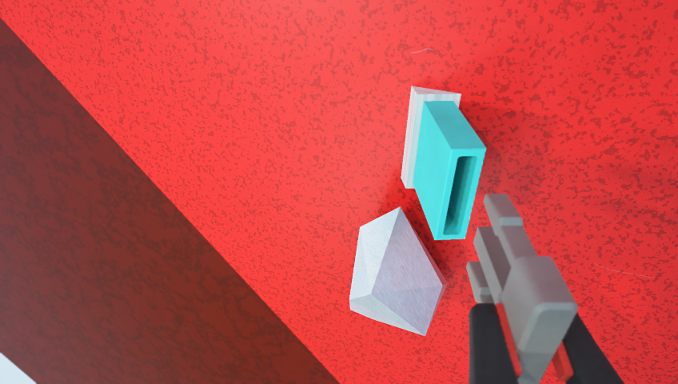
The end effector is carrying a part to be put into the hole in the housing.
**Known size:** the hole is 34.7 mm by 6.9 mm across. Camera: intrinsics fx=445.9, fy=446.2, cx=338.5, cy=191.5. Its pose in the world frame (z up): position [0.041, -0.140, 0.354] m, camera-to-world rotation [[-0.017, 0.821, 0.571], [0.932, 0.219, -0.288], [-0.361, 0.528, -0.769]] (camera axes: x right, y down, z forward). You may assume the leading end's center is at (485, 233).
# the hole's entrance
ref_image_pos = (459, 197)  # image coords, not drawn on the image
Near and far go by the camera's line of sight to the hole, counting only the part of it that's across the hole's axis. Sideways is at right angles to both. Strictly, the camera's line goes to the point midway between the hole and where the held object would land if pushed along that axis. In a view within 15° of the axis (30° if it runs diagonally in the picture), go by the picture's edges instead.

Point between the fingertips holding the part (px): (519, 307)
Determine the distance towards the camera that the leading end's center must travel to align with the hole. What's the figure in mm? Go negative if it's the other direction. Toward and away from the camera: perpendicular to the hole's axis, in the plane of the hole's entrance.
-4
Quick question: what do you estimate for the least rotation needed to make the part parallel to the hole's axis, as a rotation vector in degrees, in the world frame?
[-4, -2, 1]
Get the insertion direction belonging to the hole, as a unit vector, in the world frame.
[0.00, -0.43, -0.90]
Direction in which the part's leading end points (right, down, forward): [-0.01, -0.61, 0.80]
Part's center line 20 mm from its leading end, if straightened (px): (511, 281)
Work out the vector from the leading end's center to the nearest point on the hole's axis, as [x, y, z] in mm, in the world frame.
[4.9, 0.3, -0.2]
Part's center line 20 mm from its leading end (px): (505, 283)
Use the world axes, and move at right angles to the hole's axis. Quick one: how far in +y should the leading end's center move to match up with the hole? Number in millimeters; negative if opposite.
0
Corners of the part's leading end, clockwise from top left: (485, 193), (507, 193), (485, 268), (465, 268)
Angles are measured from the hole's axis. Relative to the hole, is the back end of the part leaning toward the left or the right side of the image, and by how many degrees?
Toward the left side, 5 degrees
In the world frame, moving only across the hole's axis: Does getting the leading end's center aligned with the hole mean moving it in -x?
No
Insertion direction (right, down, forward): [-0.08, -0.57, 0.82]
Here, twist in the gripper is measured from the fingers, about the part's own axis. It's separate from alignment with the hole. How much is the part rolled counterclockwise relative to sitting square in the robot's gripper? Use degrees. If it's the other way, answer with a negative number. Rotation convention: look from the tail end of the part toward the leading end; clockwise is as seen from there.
0
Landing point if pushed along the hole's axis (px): (460, 186)
